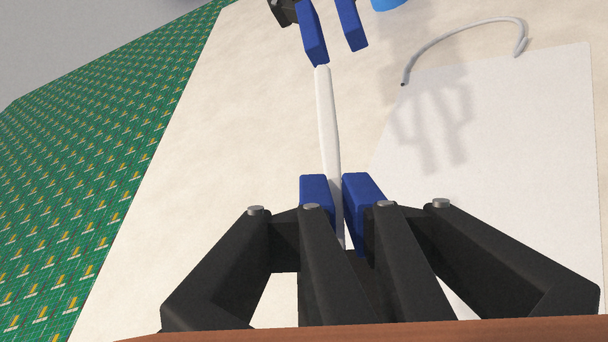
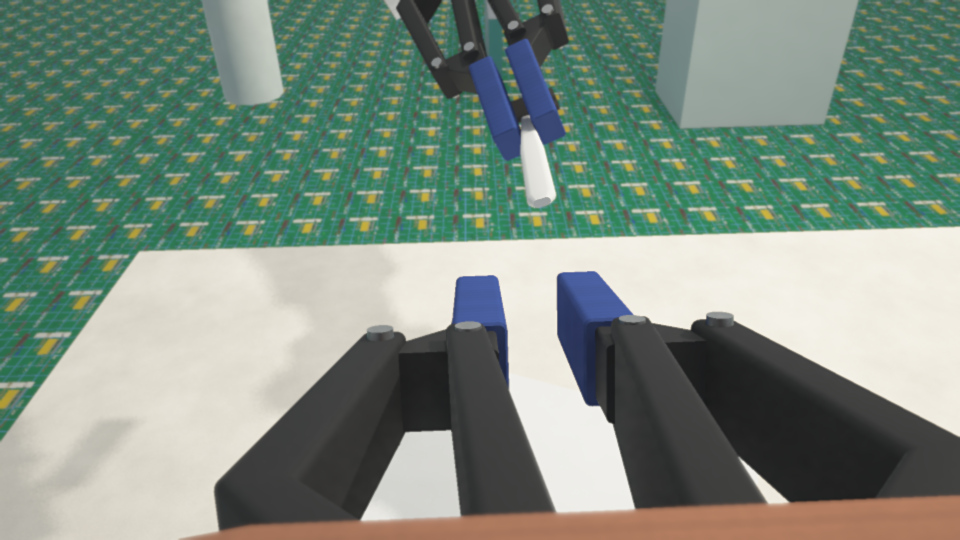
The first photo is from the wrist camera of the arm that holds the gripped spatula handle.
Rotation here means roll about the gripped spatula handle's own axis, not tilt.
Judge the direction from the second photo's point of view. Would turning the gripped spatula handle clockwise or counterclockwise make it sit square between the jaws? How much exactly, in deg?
Counterclockwise, 6°
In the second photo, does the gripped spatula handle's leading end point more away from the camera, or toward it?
Toward
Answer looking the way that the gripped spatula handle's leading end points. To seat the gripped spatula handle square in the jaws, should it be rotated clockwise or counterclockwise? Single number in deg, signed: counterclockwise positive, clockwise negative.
-6
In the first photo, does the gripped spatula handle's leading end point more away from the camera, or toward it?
Away
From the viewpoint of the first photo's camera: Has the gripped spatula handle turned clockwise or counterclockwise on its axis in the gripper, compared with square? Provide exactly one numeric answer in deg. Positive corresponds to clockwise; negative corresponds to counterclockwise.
-6
